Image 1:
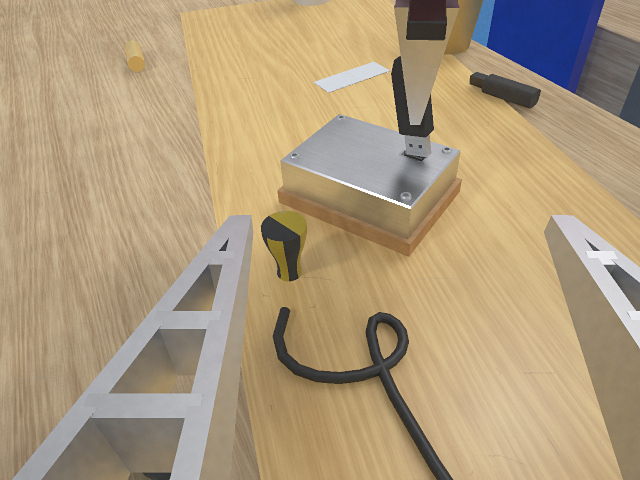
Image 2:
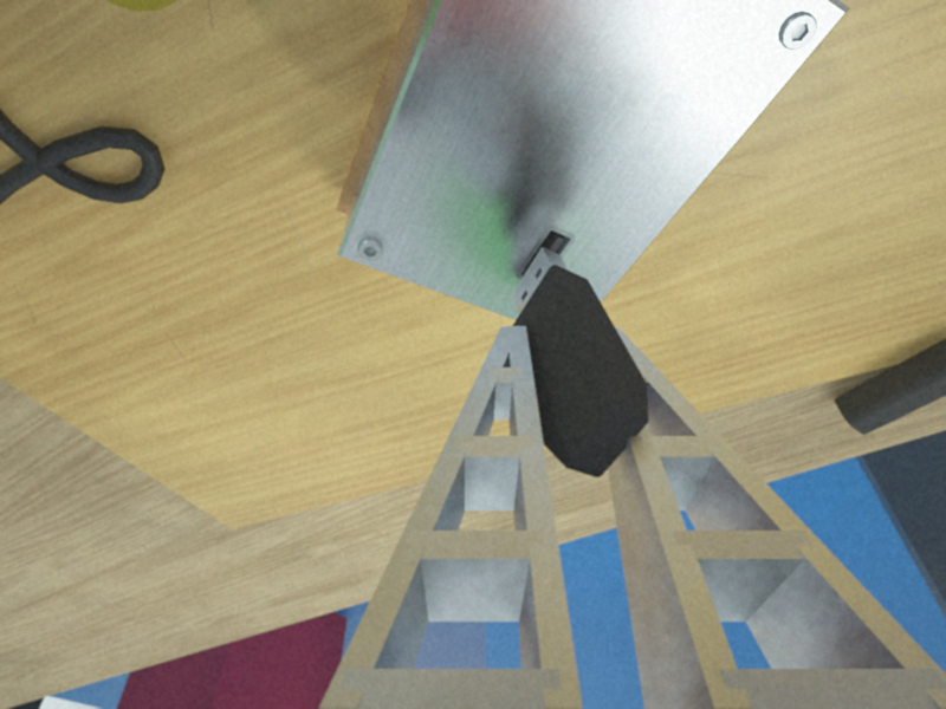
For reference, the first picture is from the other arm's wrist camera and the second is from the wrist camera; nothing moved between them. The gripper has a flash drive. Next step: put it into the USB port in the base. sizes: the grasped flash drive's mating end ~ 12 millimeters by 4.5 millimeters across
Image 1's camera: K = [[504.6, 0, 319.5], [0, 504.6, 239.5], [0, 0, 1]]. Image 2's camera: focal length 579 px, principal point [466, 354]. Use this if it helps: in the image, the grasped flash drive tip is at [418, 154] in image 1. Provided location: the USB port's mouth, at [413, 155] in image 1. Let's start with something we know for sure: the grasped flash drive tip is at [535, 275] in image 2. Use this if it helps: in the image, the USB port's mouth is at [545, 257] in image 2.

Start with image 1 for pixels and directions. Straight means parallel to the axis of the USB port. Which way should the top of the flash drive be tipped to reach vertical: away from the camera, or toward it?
toward
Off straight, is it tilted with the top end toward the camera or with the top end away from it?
Top away
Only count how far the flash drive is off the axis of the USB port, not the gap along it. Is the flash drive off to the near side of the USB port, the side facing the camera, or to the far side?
near
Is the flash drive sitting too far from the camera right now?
No
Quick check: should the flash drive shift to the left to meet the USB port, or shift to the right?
It should shift to the left.
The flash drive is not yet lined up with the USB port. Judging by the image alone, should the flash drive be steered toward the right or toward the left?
Toward the left
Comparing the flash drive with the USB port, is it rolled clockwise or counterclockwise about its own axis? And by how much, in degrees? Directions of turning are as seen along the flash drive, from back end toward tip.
Clockwise, 2°
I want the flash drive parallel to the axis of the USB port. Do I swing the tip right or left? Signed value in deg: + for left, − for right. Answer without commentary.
+11
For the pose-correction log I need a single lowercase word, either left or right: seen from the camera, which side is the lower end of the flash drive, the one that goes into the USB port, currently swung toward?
right
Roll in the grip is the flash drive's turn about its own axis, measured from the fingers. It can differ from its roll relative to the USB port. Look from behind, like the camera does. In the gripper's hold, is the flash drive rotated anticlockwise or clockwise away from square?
It's rotated clockwise by 27 degrees.
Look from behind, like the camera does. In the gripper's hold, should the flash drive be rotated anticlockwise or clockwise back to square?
It should be rotated anticlockwise by 27 degrees.
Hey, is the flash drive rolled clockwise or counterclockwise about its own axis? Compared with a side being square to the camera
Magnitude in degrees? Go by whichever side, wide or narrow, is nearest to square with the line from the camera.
Clockwise, 32°
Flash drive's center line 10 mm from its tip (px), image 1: [416, 136]
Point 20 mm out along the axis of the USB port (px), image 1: [416, 121]
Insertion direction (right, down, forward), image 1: [0.05, 0.73, 0.68]
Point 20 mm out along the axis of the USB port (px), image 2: [555, 324]
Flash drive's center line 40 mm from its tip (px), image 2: [588, 401]
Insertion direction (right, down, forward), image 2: [0.00, -0.72, 0.70]
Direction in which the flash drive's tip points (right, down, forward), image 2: [-0.09, -0.57, 0.82]
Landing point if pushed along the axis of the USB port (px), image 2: [534, 268]
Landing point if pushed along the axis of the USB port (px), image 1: [418, 158]
